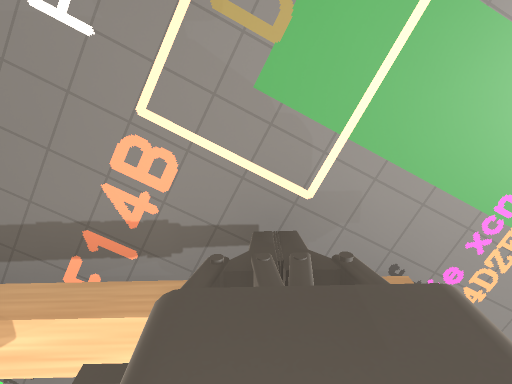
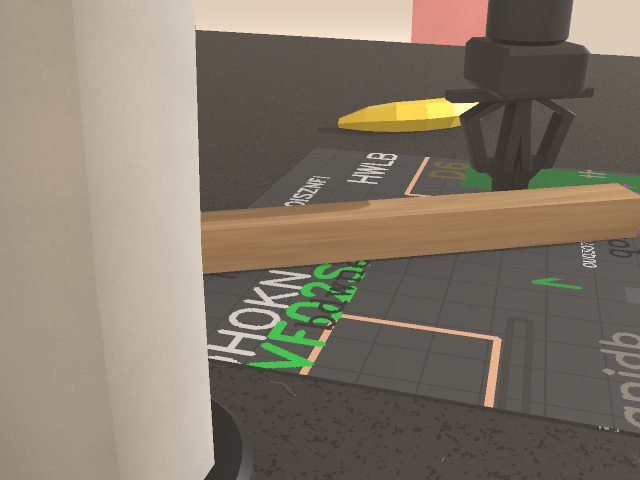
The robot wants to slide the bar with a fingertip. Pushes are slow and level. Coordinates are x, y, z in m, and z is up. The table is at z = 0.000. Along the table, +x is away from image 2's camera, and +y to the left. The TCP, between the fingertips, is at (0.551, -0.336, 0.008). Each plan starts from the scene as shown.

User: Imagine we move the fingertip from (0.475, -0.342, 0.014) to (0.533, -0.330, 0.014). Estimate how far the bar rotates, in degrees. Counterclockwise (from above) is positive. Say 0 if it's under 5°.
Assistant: 16

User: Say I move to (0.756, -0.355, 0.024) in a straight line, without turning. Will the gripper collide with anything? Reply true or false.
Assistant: false

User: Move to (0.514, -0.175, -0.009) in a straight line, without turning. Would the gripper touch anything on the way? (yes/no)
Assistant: yes

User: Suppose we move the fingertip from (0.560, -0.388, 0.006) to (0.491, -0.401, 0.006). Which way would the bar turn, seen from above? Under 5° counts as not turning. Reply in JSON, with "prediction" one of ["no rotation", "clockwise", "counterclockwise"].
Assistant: {"prediction": "clockwise"}

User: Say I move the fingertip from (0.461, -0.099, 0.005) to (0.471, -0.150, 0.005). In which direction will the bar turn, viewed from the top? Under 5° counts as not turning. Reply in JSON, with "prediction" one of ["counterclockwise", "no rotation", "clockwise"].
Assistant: {"prediction": "no rotation"}

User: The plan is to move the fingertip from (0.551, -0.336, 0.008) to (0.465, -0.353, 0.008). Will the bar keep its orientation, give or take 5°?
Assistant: No

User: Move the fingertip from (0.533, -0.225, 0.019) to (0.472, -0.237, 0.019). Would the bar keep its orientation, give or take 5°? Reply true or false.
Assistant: false

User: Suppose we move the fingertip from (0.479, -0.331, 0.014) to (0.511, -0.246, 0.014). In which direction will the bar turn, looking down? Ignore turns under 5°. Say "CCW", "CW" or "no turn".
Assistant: no turn
